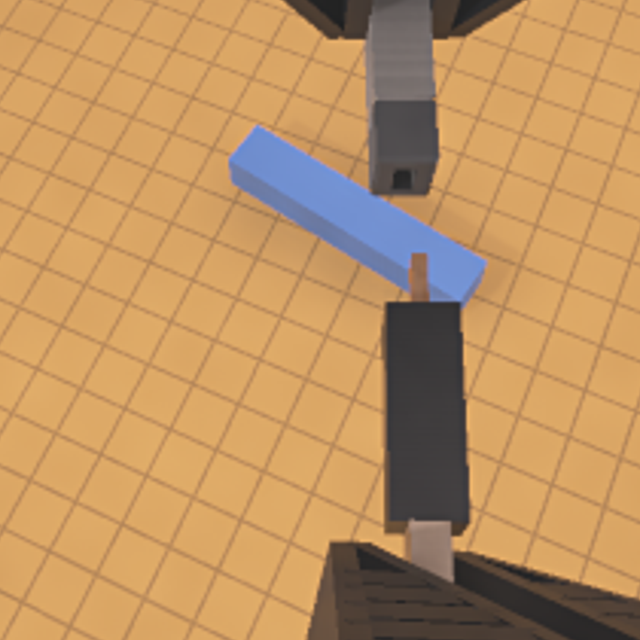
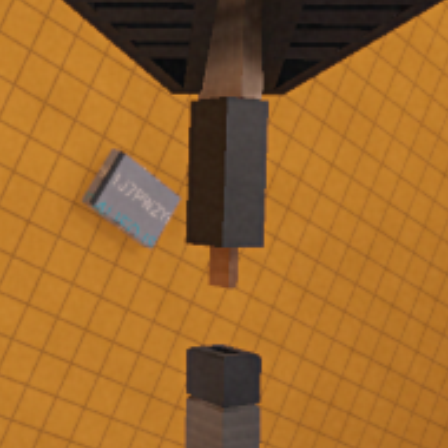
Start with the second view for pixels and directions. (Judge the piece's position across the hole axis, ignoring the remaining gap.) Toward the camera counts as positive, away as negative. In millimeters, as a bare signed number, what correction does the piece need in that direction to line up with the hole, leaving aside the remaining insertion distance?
-1.1

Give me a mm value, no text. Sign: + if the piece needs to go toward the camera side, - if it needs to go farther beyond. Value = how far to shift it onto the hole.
-1.1
